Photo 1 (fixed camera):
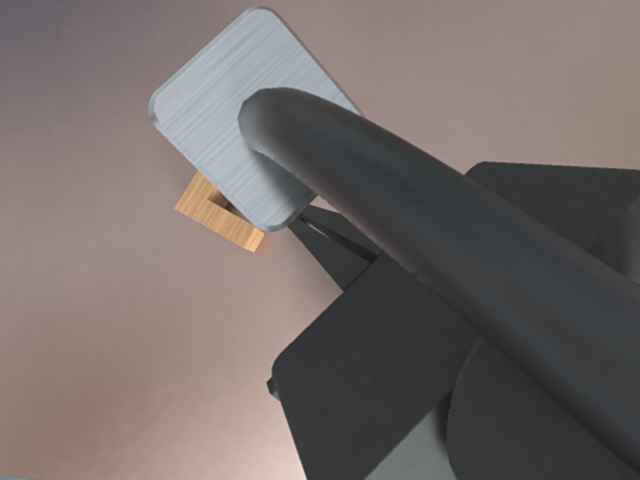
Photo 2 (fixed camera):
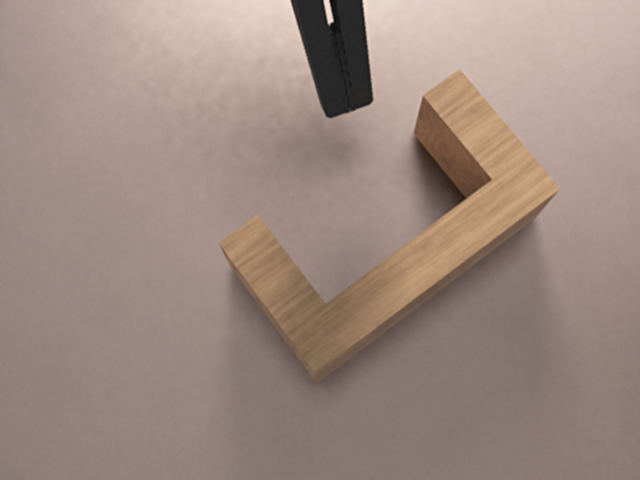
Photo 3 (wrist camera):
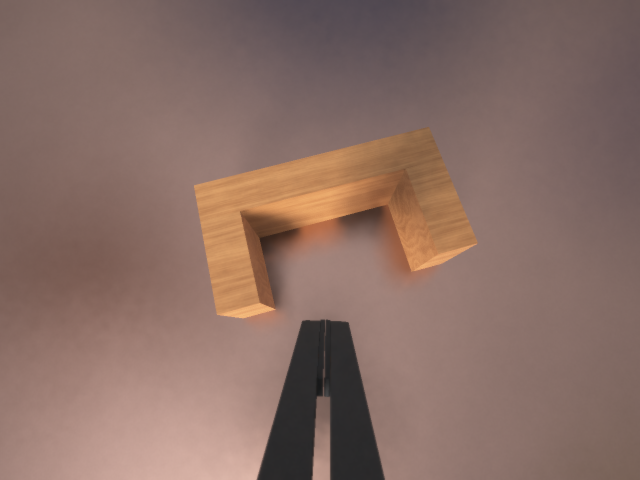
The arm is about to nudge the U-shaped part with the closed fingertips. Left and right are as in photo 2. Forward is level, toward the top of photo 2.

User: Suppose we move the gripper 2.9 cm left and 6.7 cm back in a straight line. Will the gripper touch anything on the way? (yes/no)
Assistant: yes
